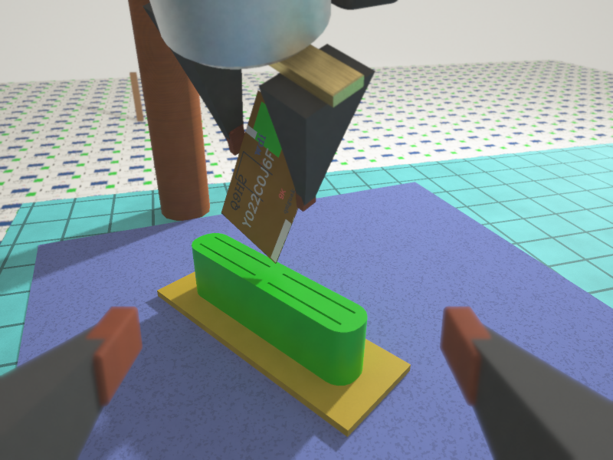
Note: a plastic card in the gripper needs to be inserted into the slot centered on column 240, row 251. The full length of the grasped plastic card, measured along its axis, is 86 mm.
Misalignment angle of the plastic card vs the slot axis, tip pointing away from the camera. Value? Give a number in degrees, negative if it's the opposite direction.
7
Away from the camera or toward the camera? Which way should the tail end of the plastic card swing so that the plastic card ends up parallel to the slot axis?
away
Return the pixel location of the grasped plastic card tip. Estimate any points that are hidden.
(247, 237)
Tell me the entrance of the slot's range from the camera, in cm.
30.7 cm
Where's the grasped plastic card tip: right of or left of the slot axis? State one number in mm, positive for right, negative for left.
4.7
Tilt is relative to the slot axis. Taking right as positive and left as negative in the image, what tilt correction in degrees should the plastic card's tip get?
18°
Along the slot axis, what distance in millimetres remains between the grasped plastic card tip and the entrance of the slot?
13.3 mm
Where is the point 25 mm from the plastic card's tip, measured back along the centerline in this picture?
(258, 205)
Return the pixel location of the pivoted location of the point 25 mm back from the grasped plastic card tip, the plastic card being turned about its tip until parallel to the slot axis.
(245, 201)
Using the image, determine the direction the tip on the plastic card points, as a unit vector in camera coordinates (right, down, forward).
[-0.33, 0.79, 0.51]
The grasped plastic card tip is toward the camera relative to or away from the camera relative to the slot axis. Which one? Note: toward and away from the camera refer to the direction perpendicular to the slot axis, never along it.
toward
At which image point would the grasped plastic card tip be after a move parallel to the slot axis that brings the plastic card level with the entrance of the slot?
(248, 255)
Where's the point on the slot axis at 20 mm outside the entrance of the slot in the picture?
(239, 224)
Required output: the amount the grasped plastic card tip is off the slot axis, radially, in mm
7.4
